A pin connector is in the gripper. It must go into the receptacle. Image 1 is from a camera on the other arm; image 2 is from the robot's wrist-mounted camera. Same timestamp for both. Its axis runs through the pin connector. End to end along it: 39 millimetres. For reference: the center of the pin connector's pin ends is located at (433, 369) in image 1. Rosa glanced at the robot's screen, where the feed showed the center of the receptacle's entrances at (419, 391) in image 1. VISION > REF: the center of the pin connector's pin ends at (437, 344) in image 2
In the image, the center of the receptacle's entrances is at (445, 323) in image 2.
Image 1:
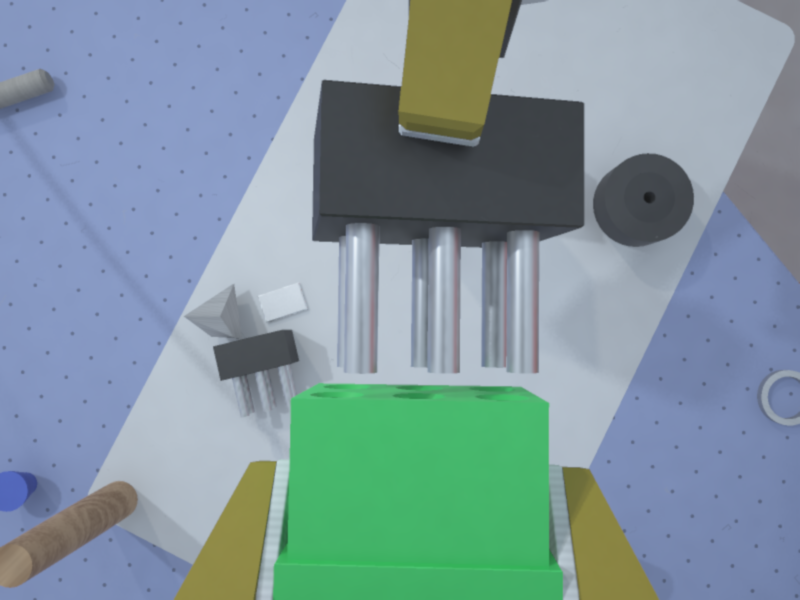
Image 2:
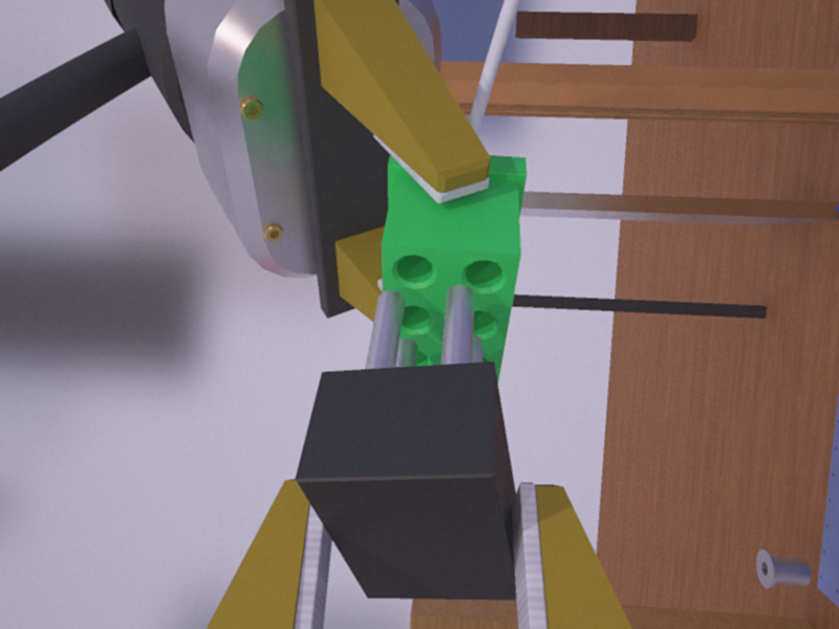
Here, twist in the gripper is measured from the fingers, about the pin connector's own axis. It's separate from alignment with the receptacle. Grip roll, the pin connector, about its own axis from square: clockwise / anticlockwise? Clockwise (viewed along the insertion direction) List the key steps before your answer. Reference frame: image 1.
Across its leading end, its midline runs from (345, 369) to (517, 369)
Square in the fingers, that would run from (345, 368) to (522, 370)
So it's rolled about 11° anticlockwise
Answer: Anticlockwise
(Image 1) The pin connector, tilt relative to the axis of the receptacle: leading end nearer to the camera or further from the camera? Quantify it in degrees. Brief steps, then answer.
Leading end at (433, 369)
30 mm back along its center line: (435, 176)
If it were straight, that would be at (435, 176)
The difference has a component of 0.1 px nearer to the camera
At about 1.6 px/mm, that's 0.1 / 1.6 = 0.1 mm
Its back end leans asin(0.1 / 30) = 0° that way
Answer: 0°
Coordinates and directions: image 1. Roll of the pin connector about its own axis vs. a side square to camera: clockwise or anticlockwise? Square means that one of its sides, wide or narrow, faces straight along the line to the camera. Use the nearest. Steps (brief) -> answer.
Across its leading end, its midline runs from (345, 369) to (517, 369)
Square to the camera, that would run from (345, 367) to (523, 370)
So it's rolled about 14° anticlockwise
Answer: Anticlockwise
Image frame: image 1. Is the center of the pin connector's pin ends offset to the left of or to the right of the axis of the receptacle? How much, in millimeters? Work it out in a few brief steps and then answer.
Leading end at (433, 369), receptacle at (419, 391)
Gap along the axis ≈ 3.6 mm
Pushed straight in, it lands at (433, 392)
Its miss has a component of 14.3 px to the right
Scale that way ≈ 6.48 px/mm
Offset = 14.3 / 6.48 = 2.2 mm
Answer: Right, 2.2 mm
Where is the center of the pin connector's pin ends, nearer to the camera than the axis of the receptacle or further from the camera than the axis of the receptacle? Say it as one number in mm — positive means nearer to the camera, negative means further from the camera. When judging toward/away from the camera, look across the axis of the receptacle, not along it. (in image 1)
1.1
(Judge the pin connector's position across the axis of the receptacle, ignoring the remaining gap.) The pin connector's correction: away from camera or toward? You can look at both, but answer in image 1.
Away from the camera.
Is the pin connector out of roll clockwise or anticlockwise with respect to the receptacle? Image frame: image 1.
Anticlockwise
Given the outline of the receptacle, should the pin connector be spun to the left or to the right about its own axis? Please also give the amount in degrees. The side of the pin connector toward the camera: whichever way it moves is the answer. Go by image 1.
Left, 12°
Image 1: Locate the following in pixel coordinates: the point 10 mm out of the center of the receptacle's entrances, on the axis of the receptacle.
(419, 327)
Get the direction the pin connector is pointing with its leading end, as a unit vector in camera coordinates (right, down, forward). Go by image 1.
[-0.01, 1.00, -0.04]
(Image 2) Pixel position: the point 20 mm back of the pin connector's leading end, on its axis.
(429, 436)
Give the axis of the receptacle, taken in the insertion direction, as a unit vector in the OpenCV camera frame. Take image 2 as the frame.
[0.08, -0.71, 0.70]
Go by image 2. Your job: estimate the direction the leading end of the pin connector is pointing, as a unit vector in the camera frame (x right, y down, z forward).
[0.09, -0.71, 0.70]
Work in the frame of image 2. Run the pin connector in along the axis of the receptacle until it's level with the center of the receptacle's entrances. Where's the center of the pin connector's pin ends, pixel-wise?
(438, 330)
